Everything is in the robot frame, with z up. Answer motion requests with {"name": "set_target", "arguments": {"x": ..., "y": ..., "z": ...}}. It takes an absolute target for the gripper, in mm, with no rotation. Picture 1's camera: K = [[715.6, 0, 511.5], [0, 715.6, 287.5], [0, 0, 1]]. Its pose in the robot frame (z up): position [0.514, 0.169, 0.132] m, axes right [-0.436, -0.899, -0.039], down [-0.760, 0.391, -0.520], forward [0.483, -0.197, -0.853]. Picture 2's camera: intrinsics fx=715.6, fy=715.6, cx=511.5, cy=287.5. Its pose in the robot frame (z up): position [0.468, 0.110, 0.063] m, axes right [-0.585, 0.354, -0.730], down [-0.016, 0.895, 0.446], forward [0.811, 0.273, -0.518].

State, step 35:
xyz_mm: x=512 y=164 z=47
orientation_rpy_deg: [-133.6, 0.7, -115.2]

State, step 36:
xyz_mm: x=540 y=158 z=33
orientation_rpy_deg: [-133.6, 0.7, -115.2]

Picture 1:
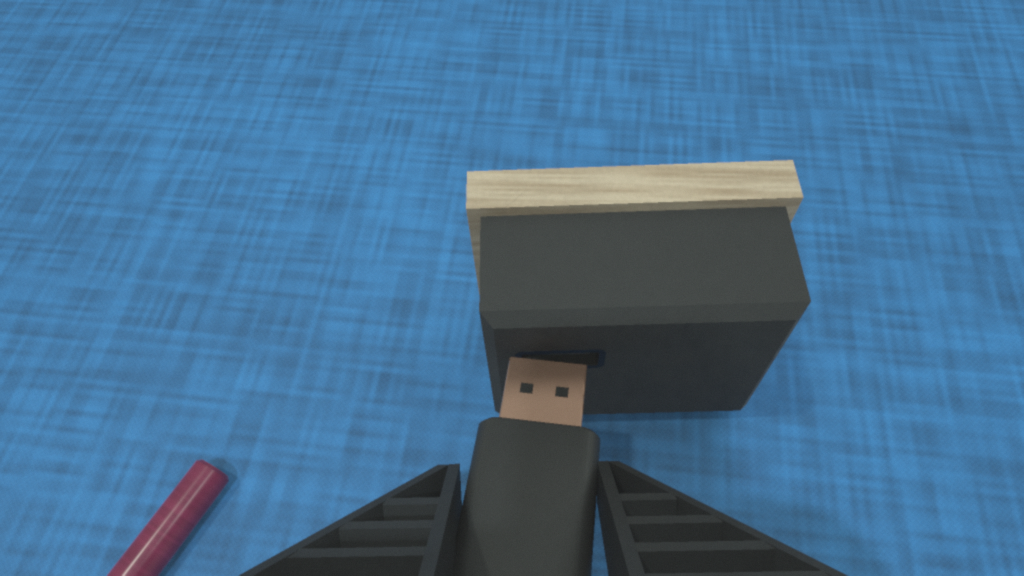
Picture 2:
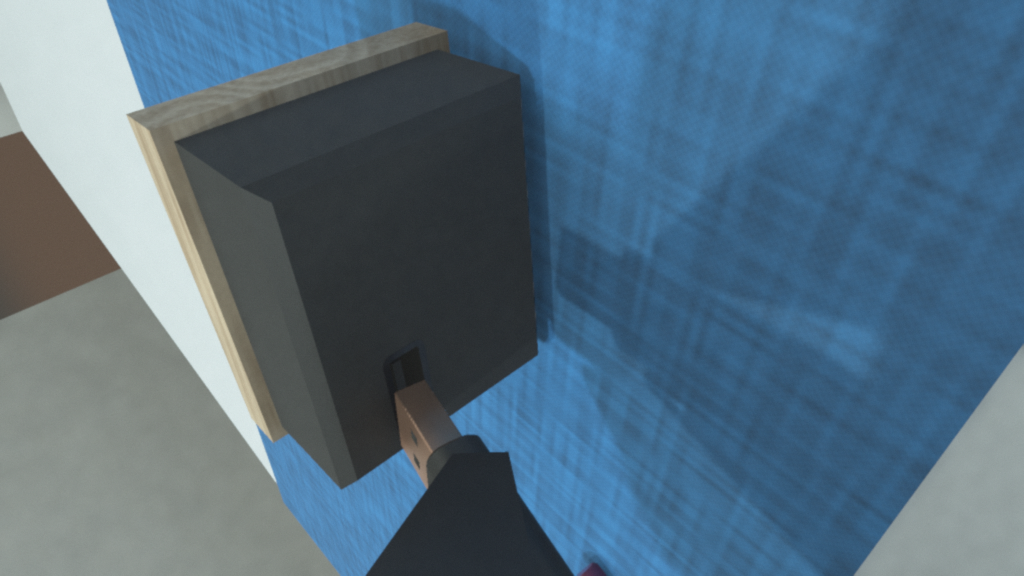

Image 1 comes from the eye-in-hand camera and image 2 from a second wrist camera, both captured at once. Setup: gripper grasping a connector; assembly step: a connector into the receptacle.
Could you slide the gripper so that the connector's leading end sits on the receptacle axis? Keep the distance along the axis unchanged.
{"name": "set_target", "arguments": {"x": 539, "y": 156, "z": 31}}

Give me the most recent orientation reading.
[-133.6, 0.7, -115.2]
